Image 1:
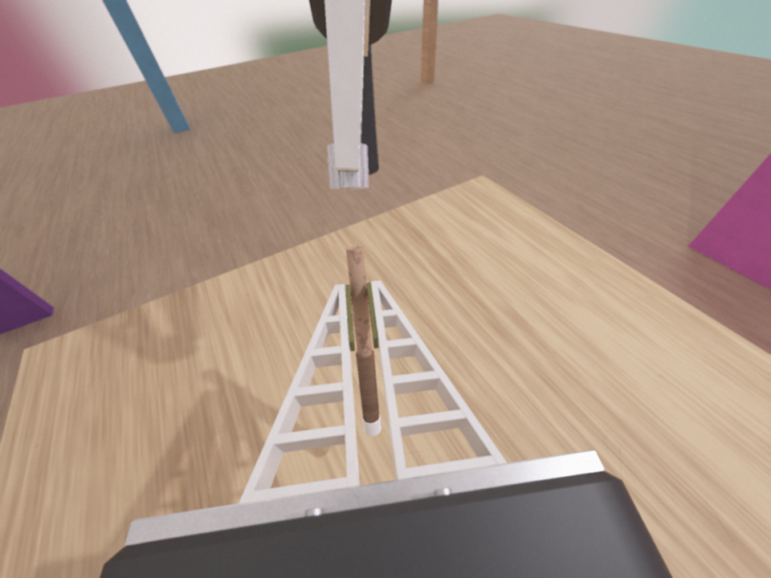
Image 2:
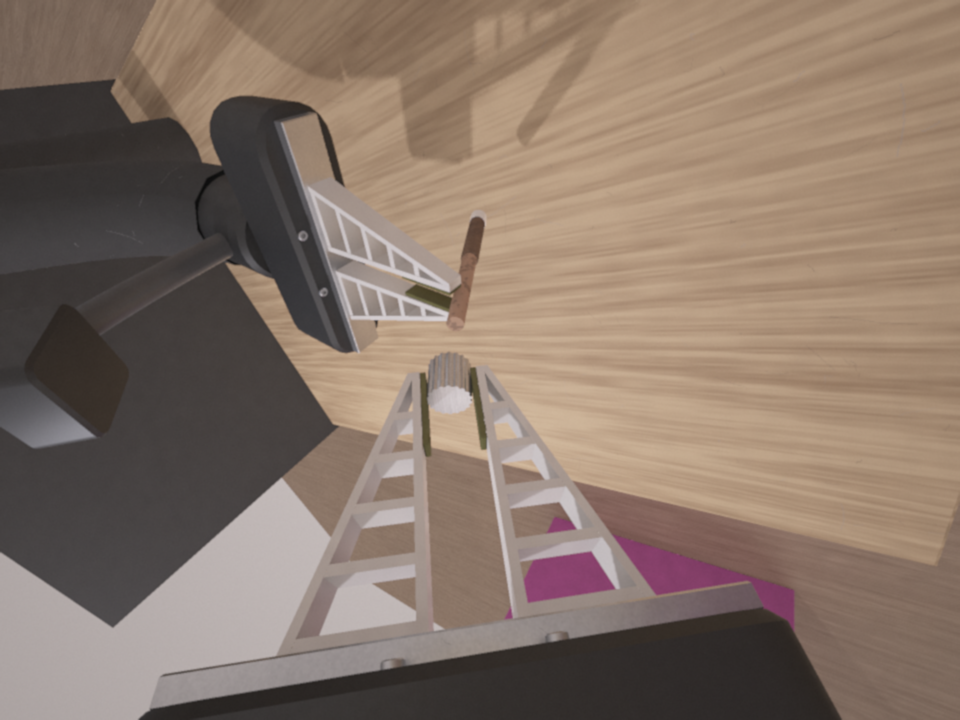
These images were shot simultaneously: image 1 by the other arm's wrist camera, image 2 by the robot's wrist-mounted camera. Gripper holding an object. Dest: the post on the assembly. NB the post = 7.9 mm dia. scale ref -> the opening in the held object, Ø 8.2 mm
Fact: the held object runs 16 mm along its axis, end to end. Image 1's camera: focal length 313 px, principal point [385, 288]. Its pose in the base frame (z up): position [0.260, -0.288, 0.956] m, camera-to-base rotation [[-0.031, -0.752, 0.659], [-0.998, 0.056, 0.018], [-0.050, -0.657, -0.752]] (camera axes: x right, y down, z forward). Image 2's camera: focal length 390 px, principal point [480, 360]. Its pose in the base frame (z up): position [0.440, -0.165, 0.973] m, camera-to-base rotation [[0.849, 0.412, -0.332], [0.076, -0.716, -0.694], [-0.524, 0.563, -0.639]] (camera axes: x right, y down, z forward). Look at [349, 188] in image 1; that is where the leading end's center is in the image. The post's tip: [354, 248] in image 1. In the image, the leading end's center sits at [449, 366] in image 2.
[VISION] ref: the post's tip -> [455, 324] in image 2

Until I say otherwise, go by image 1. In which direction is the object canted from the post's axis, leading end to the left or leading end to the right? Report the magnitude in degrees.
Left, 3°
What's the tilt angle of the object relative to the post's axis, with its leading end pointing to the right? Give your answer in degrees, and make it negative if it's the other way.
-3
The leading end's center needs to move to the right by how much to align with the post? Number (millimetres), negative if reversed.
0
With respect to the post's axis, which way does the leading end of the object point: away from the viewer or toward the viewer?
Toward
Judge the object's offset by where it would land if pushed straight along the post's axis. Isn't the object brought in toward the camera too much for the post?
No
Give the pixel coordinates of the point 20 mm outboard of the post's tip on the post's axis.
[350, 202]
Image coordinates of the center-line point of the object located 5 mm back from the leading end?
[348, 175]
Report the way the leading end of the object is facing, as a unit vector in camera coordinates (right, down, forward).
[0.02, 0.97, 0.25]
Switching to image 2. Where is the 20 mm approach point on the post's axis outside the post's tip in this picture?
[448, 355]
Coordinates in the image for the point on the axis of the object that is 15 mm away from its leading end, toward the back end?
[449, 397]
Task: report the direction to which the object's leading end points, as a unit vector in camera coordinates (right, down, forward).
[-0.04, -0.72, 0.69]
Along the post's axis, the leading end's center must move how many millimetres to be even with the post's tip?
26 mm
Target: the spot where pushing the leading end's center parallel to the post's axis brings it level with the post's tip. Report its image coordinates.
[458, 324]
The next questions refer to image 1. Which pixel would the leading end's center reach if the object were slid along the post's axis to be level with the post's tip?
[355, 247]
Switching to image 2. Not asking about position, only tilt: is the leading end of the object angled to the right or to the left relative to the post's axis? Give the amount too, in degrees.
Left, 8°
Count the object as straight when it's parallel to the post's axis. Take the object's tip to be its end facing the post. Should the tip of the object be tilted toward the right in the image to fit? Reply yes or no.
yes
